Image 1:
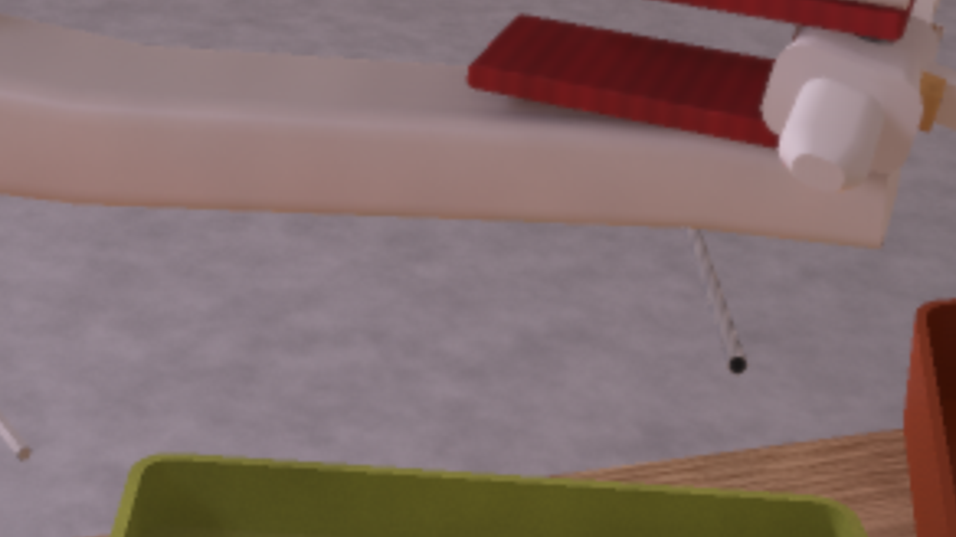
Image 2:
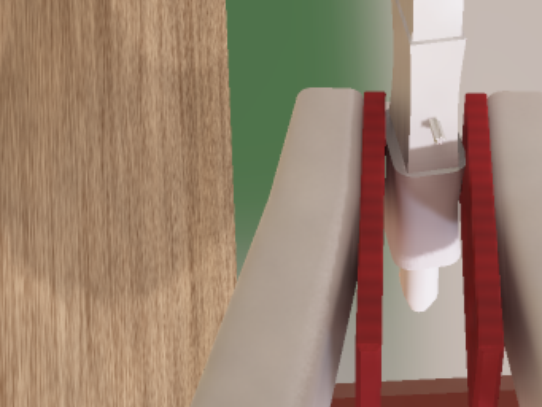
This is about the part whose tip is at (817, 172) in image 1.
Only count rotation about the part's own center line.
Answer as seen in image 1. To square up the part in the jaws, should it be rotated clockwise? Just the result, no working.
no

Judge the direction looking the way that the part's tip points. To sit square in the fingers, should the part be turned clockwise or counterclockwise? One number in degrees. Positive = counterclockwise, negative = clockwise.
-12

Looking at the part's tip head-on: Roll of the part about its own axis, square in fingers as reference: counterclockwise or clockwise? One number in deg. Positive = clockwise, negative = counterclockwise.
+12

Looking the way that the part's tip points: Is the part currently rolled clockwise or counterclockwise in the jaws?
counterclockwise

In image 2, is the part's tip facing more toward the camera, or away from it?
away
